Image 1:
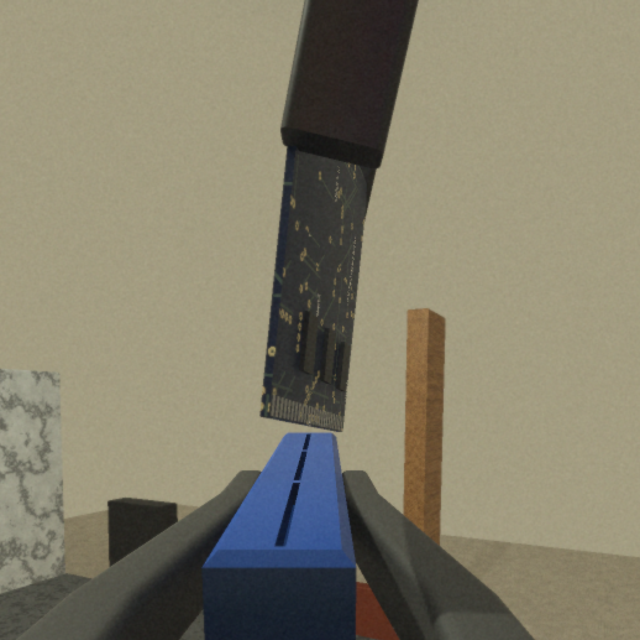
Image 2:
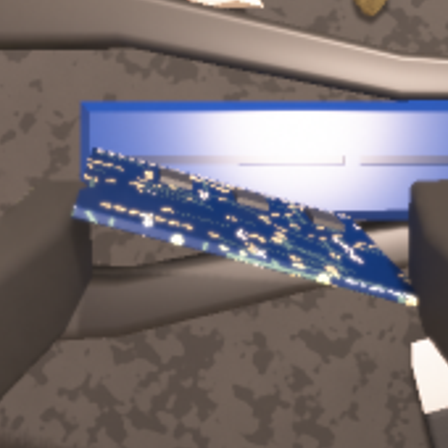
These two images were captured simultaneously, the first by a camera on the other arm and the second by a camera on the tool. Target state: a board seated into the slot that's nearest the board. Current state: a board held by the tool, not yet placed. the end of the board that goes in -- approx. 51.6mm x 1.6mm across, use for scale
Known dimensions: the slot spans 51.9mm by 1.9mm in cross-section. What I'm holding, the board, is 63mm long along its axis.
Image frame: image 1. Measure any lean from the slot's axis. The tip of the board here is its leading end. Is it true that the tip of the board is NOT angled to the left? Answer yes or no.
no
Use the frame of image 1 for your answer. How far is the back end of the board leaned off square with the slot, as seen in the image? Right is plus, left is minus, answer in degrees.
6°
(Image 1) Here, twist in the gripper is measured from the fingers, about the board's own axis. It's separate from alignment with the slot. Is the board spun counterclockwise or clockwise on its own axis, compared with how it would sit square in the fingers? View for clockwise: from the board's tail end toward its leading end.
Clockwise
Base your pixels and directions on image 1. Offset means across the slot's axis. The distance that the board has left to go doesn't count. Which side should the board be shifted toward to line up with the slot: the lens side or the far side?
the lens side
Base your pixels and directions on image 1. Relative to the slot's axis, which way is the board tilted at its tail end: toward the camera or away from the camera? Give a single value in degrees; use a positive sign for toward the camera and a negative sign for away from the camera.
-8
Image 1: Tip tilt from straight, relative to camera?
8° toward the camera.
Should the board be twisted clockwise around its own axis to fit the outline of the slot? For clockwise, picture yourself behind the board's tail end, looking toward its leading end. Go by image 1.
No
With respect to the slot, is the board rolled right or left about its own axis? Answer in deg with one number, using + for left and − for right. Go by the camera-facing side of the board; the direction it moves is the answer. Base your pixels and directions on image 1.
16
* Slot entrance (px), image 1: (290, 507)
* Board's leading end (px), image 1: (309, 426)
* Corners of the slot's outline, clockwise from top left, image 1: (292, 483), (300, 483), (285, 546), (274, 546)
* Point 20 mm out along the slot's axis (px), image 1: (289, 414)
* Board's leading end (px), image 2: (221, 186)
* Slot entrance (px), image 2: (220, 160)
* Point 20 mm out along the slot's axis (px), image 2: (213, 164)
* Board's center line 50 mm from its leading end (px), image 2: (245, 239)
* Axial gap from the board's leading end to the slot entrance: 17.4 mm
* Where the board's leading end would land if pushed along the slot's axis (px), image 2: (227, 181)
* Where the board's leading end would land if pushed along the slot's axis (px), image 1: (310, 506)
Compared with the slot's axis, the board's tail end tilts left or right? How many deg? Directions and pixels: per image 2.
Right, 8 deg
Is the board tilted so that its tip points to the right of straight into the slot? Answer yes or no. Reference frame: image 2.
no
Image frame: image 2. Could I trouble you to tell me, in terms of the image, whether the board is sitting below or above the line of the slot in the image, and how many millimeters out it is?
Below, 4.3 mm
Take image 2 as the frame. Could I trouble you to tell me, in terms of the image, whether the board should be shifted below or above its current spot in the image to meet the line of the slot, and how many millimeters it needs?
Above, 4.3 mm
